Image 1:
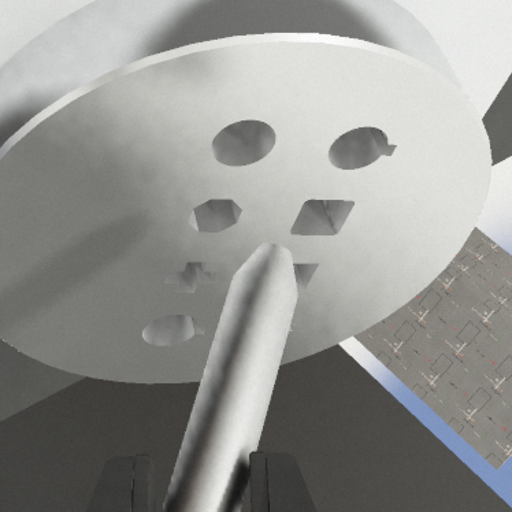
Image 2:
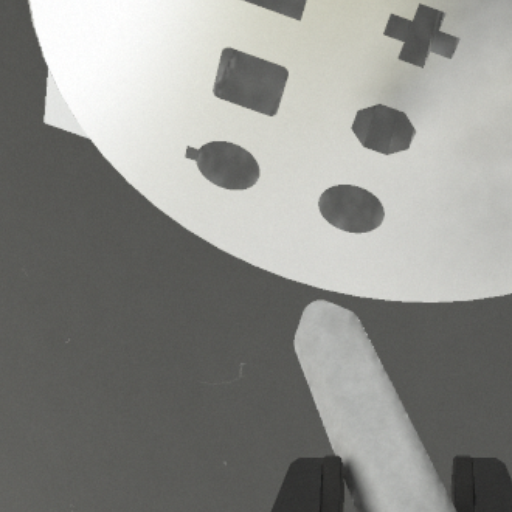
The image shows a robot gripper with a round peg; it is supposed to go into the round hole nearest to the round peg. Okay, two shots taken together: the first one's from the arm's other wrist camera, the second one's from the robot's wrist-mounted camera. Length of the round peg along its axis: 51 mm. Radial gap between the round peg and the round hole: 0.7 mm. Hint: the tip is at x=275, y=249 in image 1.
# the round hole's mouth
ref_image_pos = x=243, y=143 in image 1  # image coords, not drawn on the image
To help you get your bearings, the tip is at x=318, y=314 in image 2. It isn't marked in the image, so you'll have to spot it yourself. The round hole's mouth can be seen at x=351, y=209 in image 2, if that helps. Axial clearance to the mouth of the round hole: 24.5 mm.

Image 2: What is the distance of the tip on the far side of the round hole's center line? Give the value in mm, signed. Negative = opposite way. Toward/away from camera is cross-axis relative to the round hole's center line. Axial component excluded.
-0.2
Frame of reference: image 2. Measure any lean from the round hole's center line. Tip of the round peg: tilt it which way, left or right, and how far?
23° to the right
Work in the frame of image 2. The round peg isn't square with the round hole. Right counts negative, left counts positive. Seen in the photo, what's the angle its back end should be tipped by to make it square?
23°
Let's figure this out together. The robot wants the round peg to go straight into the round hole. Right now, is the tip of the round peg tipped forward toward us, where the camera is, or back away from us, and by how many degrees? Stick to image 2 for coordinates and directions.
Back away from us, 24 degrees.
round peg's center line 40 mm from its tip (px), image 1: x=204, y=498
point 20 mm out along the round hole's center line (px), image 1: x=268, y=227
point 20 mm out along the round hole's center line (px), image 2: x=325, y=294
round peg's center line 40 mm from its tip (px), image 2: x=395, y=488
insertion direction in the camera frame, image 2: [0.18, -0.62, 0.77]
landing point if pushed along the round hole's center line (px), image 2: x=350, y=208
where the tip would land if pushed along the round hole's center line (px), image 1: x=244, y=144
